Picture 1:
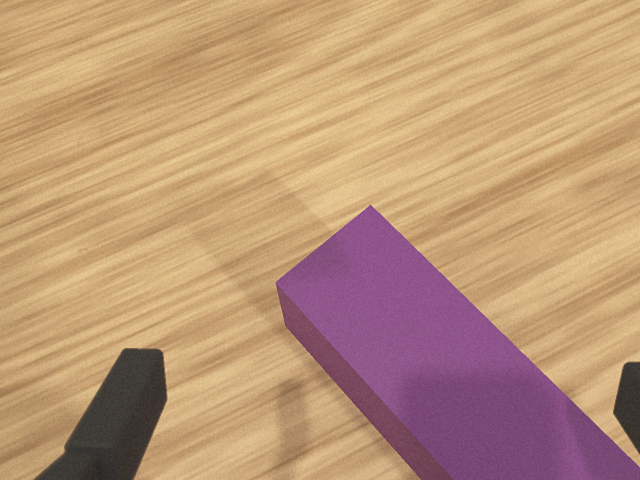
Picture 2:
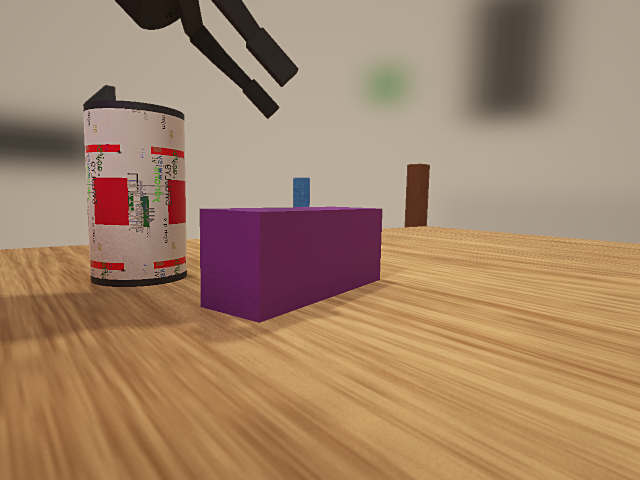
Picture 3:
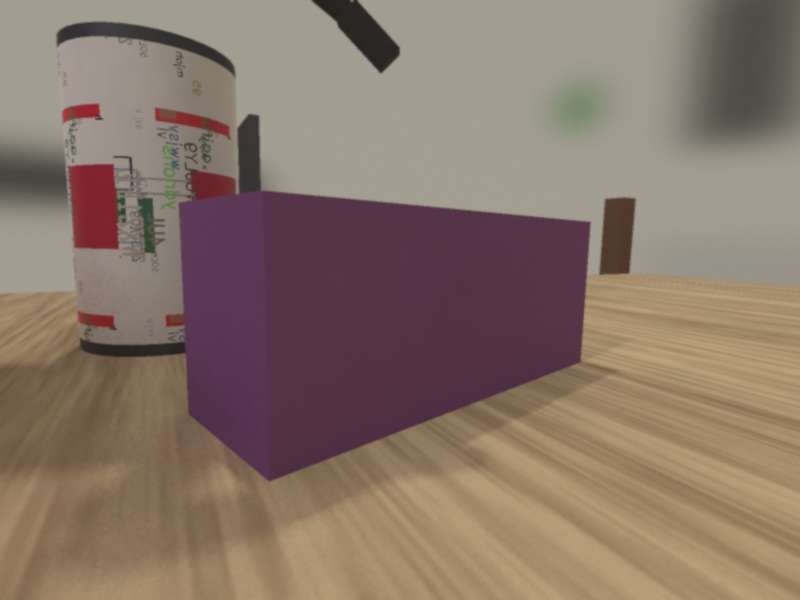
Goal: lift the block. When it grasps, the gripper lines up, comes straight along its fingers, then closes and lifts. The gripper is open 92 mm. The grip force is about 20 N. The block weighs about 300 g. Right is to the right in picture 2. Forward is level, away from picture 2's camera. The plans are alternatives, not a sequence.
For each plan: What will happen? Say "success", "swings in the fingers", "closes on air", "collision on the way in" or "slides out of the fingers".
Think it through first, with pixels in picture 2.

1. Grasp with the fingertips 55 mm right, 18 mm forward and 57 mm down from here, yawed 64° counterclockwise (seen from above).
Open fingertips: (296, 182) and (415, 184)
Their height above the table: 74 mm
Way in: clear.
Between the pads: nothing. They close 21 mm to the side of it.
Answer: closes on air

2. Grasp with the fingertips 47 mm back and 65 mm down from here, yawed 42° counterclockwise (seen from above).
Open fingertips: (221, 190) and (334, 191)
Their height above the table: 66 mm
Way in: clear.
Between the pads: nothing. They close 10 mm to the side of it.
Answer: closes on air

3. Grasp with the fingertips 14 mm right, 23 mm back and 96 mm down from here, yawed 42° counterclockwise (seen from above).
Open fingertips: (248, 234) and (355, 245)
Their height above the table: 35 mm
Way in: clear.
The fingers overlap it by 35 mm from their tips.
Width at the pads: 45 mm
Once gripped, the pads press on it head-on.
Weight: about 300 g
Center of mass: (305, 250)
The pads can hold that.
Answer: success
